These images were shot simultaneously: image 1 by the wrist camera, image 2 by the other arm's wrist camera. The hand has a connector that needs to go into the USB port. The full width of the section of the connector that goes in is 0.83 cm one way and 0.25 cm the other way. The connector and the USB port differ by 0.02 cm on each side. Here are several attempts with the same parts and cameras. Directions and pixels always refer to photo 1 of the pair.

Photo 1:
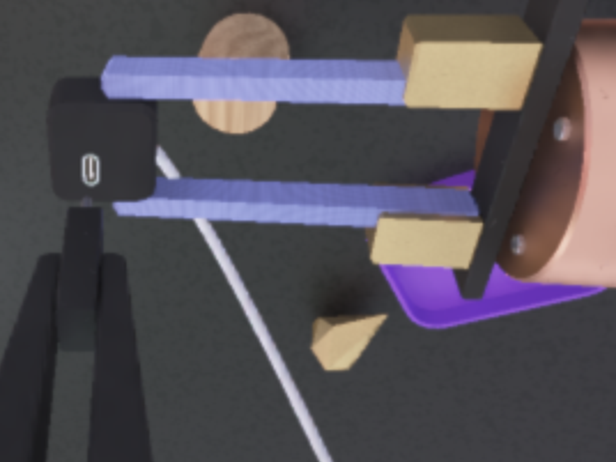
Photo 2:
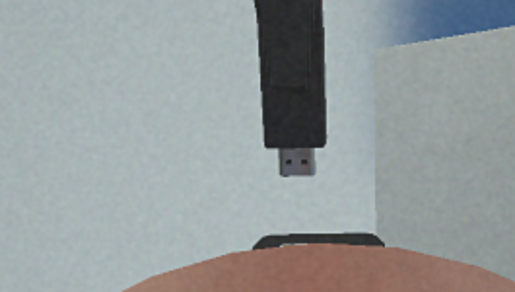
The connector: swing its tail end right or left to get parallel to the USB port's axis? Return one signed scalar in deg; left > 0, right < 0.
0
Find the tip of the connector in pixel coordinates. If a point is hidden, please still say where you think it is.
[87, 209]
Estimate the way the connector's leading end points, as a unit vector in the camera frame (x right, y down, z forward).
[-0.02, -0.60, 0.80]
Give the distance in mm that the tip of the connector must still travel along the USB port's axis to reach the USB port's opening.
17.2 mm

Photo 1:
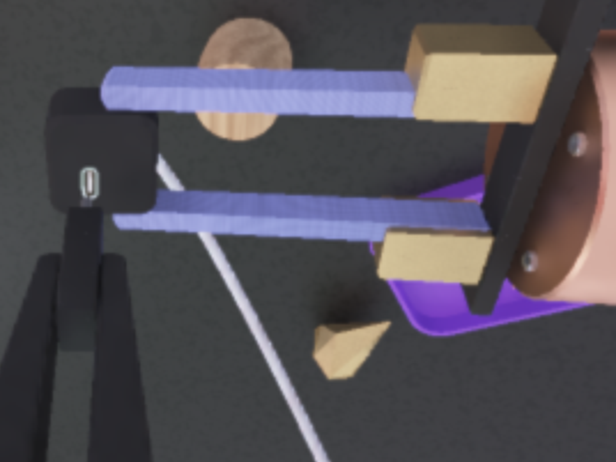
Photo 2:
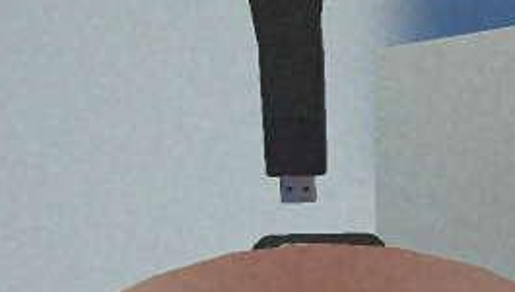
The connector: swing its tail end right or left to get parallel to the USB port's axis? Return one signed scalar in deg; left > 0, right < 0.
0
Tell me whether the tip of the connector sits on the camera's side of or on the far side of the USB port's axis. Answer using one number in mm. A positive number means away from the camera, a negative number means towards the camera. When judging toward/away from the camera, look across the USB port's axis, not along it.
0.0
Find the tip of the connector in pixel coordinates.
[87, 209]
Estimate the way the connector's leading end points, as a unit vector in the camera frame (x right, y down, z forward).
[-0.02, -0.60, 0.80]
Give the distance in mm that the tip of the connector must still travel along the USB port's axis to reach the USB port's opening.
11.0 mm

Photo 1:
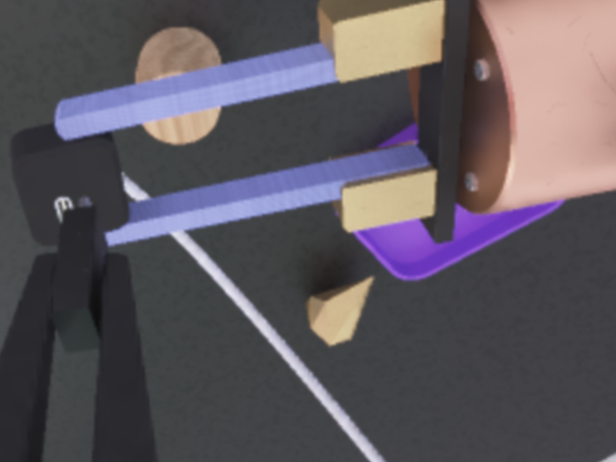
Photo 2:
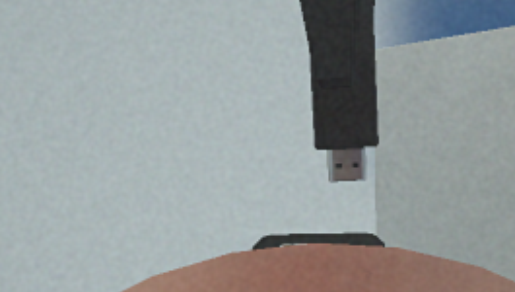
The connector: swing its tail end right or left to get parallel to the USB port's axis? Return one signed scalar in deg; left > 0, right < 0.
-11
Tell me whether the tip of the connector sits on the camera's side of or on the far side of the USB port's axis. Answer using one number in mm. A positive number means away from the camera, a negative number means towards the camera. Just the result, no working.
-11.7
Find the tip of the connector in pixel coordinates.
[87, 209]
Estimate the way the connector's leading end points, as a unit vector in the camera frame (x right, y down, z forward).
[-0.02, -0.60, 0.80]
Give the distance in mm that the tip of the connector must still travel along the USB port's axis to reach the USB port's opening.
17.3 mm

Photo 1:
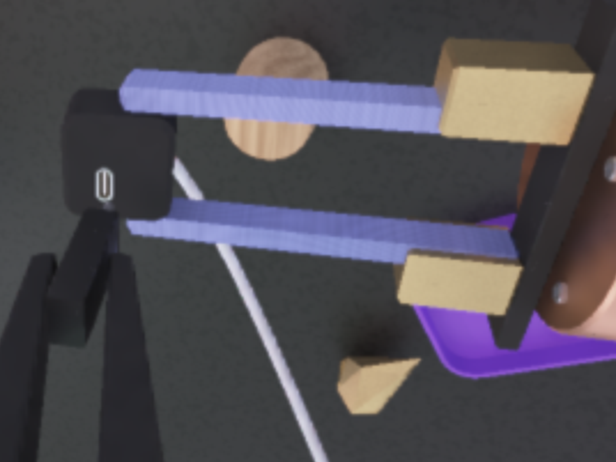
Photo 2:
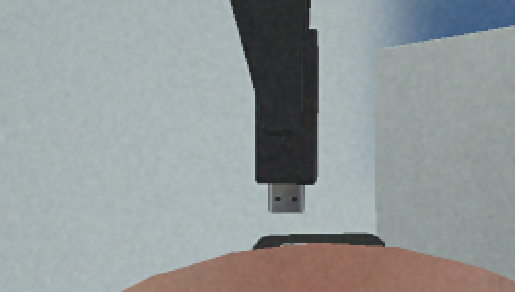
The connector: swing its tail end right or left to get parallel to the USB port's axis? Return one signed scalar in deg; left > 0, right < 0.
-7
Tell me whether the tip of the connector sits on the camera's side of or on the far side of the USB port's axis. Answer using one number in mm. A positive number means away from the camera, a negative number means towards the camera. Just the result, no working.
2.3
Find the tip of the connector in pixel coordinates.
[108, 215]
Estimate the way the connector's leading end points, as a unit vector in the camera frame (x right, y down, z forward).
[0.17, -0.52, 0.84]
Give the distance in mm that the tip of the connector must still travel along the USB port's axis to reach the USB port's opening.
9.3 mm

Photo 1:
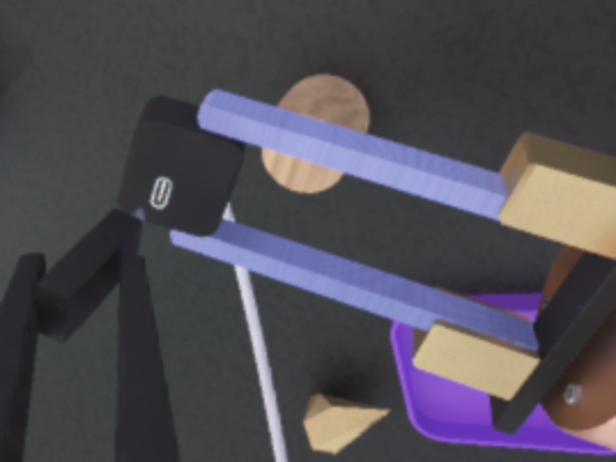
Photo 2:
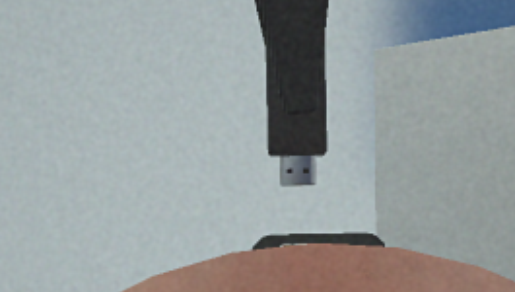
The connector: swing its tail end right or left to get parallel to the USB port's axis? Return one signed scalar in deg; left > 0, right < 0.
-17
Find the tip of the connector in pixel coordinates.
[139, 221]
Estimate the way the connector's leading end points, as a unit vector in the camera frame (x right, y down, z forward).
[0.45, -0.45, 0.77]
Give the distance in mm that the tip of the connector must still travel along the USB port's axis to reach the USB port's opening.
13.9 mm

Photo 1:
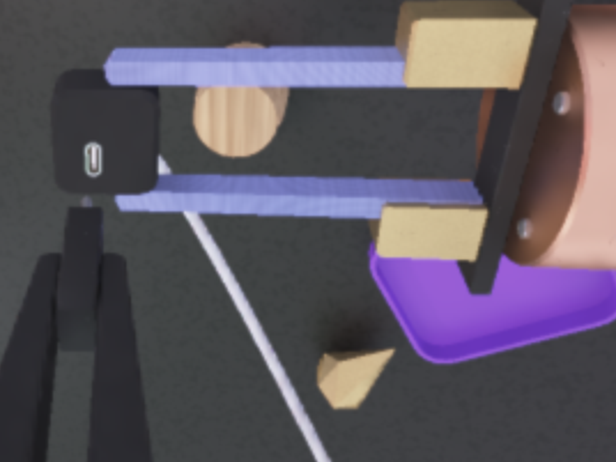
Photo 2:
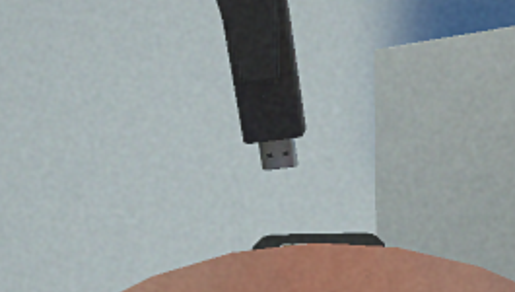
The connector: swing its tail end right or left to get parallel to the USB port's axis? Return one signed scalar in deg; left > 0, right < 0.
1
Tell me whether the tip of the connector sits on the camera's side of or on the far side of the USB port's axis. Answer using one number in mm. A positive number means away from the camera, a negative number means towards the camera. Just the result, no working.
3.9
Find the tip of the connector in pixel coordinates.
[87, 209]
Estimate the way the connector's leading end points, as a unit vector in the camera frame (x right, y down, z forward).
[-0.02, -0.60, 0.80]
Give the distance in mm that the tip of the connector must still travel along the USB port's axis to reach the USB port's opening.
18.9 mm
